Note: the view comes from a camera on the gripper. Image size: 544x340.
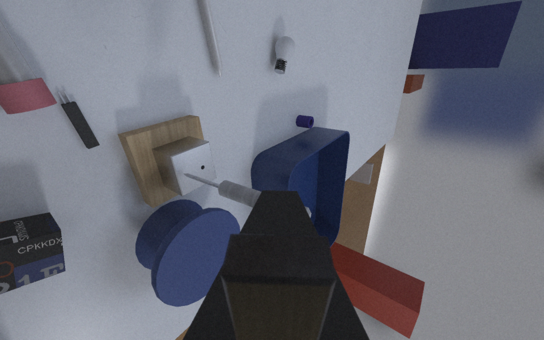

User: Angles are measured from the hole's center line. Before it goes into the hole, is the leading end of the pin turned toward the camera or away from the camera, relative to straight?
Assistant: toward

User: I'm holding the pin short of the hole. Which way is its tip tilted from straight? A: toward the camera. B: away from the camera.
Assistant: A

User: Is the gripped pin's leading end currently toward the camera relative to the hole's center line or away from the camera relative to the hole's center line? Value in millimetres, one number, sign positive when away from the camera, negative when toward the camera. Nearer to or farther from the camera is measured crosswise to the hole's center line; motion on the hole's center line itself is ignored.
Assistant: -13

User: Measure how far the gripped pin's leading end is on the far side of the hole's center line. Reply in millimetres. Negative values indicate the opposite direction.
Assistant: -13

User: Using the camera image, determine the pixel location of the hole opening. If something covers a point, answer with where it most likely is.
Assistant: [202, 167]

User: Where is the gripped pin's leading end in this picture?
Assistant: [183, 173]

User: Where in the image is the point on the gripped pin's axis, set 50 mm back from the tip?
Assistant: [248, 196]

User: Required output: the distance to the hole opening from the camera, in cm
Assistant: 16.5 cm

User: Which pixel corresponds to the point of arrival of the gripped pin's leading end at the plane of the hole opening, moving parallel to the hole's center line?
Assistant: [182, 173]

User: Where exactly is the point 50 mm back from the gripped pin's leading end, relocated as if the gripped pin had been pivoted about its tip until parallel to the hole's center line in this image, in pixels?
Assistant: [237, 197]

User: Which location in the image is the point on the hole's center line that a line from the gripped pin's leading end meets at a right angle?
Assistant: [203, 167]
